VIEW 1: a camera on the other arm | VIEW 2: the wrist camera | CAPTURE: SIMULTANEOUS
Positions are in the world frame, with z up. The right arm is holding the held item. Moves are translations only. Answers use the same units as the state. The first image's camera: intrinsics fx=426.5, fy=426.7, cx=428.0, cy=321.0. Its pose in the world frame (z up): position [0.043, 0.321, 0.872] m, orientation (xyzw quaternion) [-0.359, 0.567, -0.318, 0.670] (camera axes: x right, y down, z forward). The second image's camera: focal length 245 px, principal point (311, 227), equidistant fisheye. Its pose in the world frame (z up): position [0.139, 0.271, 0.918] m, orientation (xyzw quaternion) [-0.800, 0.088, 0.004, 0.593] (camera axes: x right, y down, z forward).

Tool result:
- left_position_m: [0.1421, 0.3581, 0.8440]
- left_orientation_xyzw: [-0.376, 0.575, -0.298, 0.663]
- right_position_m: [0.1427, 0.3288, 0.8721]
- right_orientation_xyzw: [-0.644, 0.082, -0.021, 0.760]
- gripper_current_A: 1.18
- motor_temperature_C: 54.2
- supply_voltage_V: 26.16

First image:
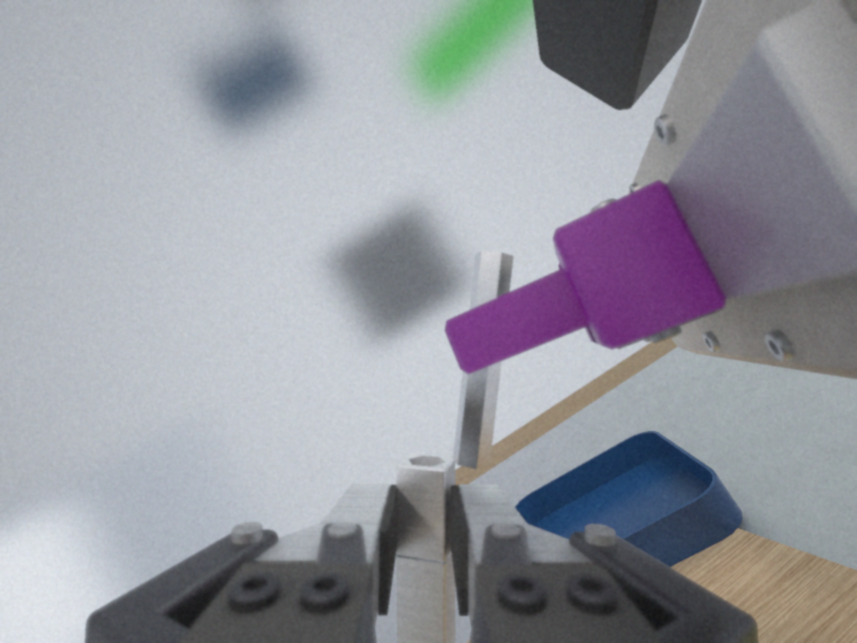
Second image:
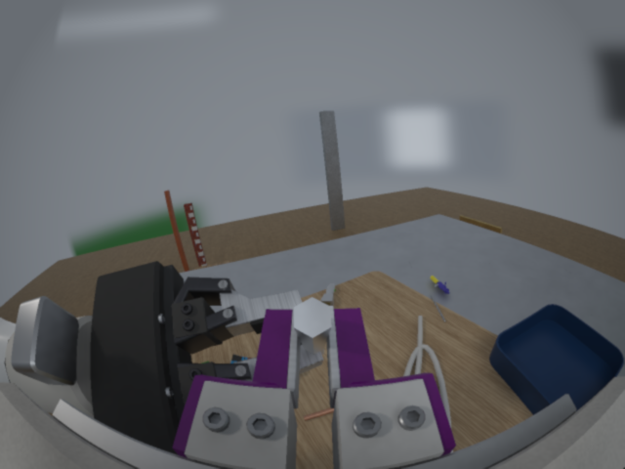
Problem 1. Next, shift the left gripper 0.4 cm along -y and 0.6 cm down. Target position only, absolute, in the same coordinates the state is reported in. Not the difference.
[0.1421, 0.3541, 0.8380]
